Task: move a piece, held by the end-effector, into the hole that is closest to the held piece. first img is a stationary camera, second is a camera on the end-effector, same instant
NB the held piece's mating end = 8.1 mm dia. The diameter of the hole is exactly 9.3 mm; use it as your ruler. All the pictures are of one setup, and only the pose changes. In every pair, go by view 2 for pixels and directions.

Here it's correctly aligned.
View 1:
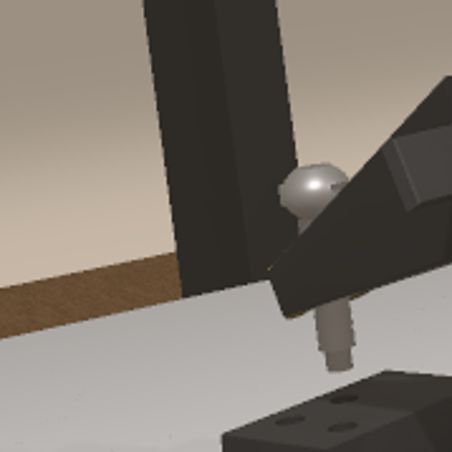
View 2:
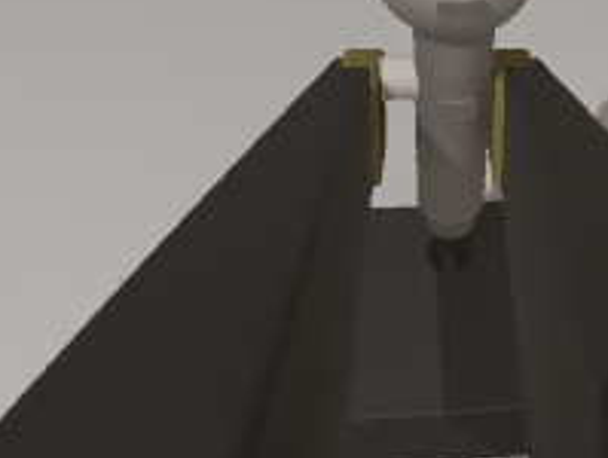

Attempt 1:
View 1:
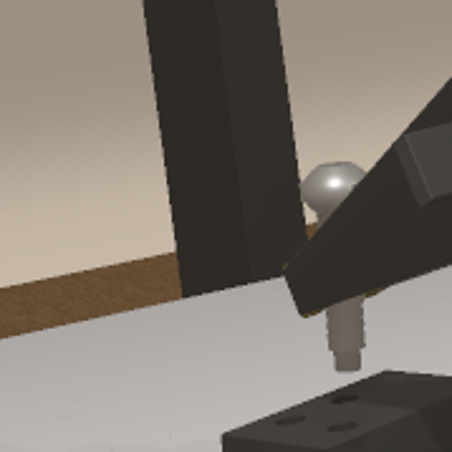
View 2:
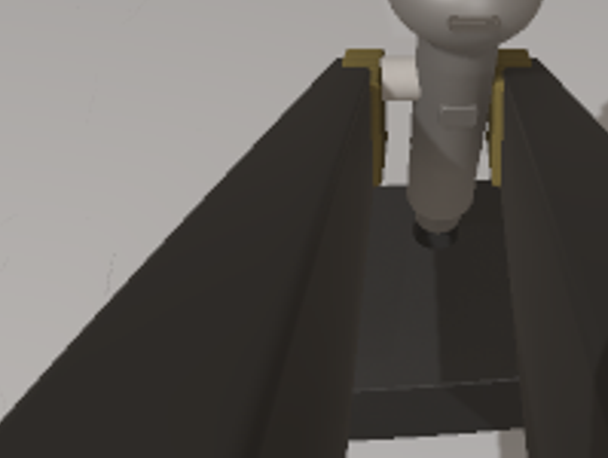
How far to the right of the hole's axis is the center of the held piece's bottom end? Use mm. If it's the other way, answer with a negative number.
0.2
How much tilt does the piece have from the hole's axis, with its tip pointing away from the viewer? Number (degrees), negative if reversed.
2.7
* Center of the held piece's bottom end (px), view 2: [437, 215]
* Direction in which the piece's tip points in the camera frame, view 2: [-0.07, 0.68, 0.73]

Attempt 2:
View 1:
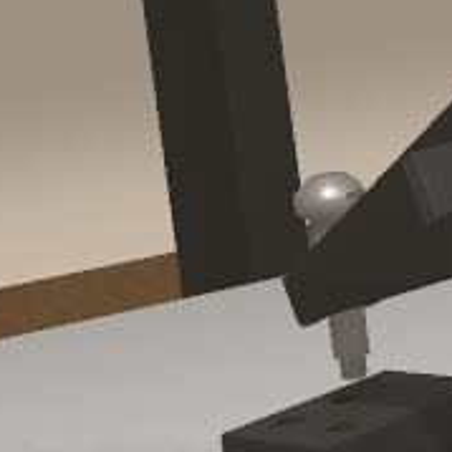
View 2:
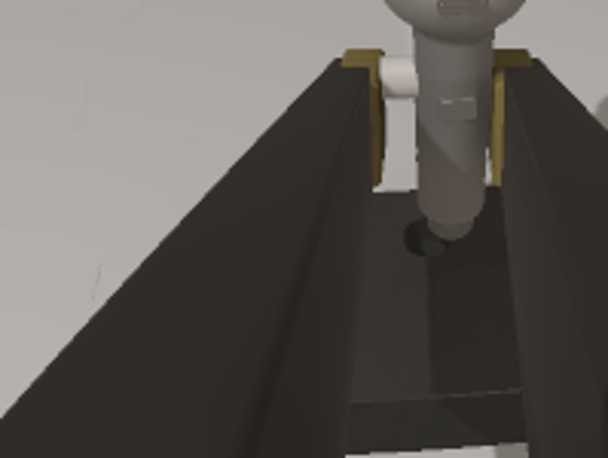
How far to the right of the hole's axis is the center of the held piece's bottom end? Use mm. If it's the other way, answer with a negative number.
4.2
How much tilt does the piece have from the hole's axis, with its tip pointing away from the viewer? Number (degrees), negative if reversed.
0.0
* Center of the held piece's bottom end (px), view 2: [450, 222]
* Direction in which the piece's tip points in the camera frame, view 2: [0.00, 0.73, 0.68]

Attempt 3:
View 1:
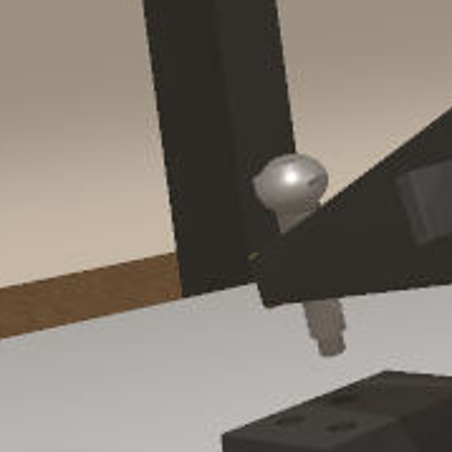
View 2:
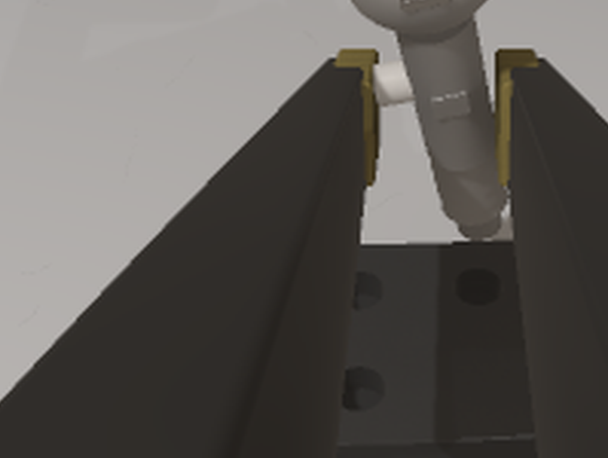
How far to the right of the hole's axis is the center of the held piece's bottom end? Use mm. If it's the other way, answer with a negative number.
-0.3
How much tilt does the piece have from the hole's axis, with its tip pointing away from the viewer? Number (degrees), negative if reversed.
4.7
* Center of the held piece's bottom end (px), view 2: [480, 224]
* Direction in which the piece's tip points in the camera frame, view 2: [0.18, 0.74, 0.65]

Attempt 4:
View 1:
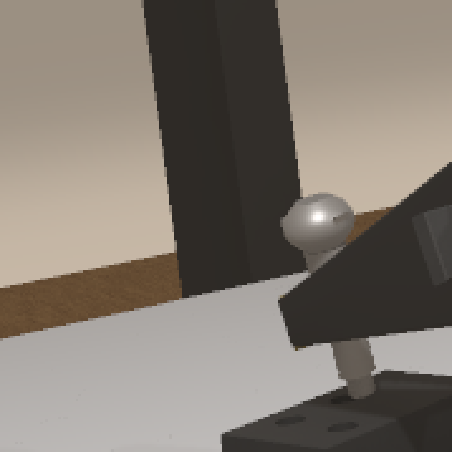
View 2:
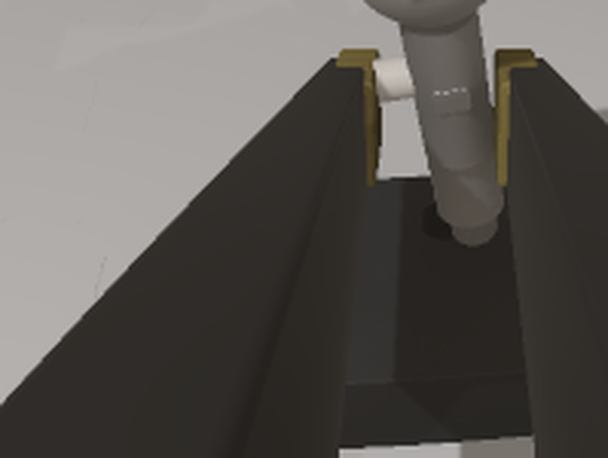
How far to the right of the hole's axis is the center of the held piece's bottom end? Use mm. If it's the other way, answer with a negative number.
5.5
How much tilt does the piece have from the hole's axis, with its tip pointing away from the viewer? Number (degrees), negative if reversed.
0.0
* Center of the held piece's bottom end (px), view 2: [474, 229]
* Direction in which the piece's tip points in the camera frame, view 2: [0.14, 0.77, 0.62]

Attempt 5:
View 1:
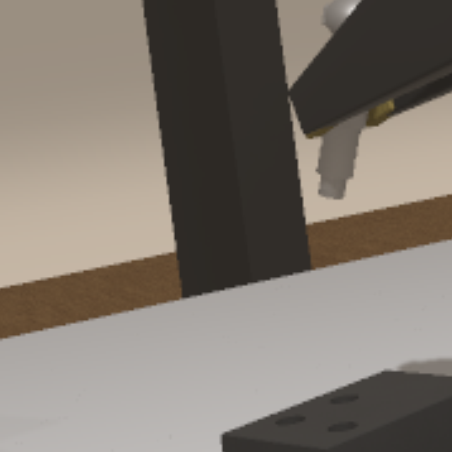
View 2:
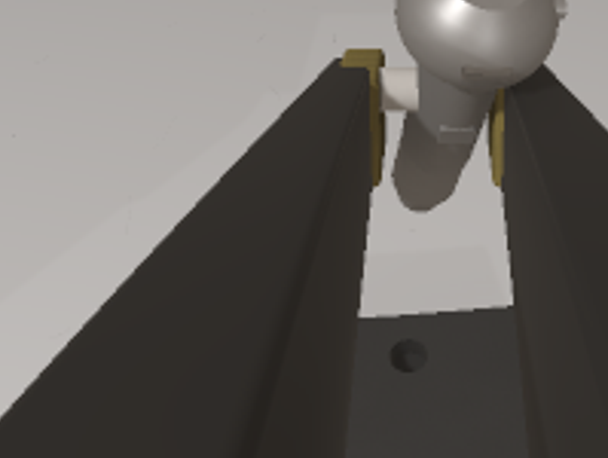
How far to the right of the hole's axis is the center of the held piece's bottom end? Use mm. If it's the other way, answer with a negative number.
4.9
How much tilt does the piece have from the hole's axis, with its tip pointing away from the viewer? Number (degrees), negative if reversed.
14.9
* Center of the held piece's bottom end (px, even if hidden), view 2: [419, 193]
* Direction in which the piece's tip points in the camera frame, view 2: [-0.16, 0.53, 0.83]
